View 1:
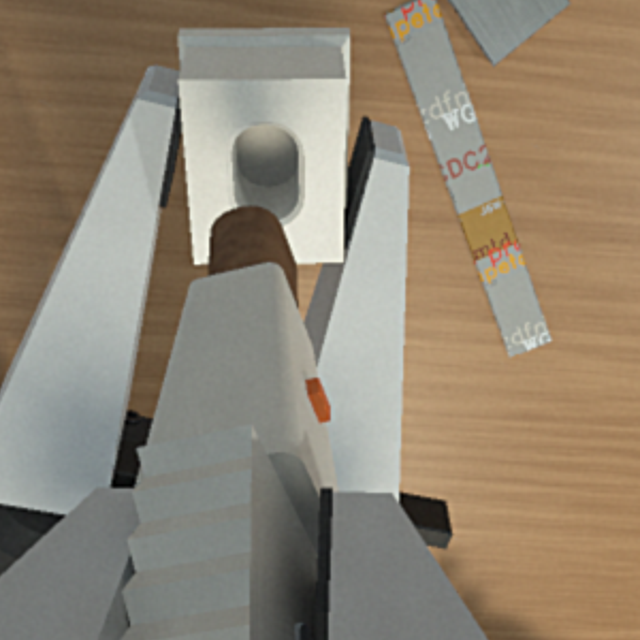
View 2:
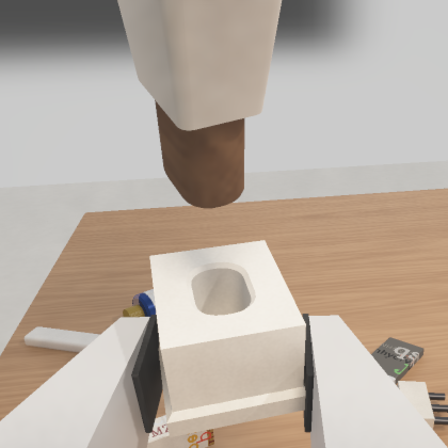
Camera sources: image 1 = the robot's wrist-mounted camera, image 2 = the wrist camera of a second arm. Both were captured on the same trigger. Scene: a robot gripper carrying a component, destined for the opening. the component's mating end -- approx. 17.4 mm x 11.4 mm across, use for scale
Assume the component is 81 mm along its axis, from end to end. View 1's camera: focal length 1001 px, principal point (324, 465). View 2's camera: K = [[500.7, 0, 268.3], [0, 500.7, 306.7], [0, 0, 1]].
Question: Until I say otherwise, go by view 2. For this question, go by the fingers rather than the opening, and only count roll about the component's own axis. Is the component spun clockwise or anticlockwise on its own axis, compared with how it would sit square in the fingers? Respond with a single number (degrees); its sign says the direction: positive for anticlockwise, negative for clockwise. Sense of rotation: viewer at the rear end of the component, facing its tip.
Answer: 15
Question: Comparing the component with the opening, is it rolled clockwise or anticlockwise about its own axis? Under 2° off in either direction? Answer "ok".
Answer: anticlockwise
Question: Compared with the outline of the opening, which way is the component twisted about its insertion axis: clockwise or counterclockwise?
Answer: It's twisted counterclockwise.
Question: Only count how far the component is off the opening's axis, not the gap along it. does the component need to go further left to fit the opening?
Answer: no
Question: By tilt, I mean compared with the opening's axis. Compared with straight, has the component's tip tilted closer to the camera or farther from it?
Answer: Farther from the camera.
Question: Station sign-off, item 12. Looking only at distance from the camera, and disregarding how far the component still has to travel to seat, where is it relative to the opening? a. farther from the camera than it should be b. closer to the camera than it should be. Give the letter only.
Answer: b
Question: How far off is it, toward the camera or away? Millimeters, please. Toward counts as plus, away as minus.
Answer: +1.2 mm
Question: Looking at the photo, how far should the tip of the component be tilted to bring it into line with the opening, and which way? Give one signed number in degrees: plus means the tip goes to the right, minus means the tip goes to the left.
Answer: 2°
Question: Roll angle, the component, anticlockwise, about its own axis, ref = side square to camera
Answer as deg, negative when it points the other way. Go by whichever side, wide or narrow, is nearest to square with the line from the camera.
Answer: 23
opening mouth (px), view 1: (265, 177)
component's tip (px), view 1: (254, 248)
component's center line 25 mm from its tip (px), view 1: (252, 364)
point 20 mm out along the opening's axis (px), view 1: (263, 229)
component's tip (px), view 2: (203, 180)
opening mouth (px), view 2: (220, 286)
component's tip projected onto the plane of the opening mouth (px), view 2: (214, 290)
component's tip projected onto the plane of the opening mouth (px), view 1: (257, 183)
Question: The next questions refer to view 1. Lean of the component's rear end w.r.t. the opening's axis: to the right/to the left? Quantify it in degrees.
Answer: 1° right
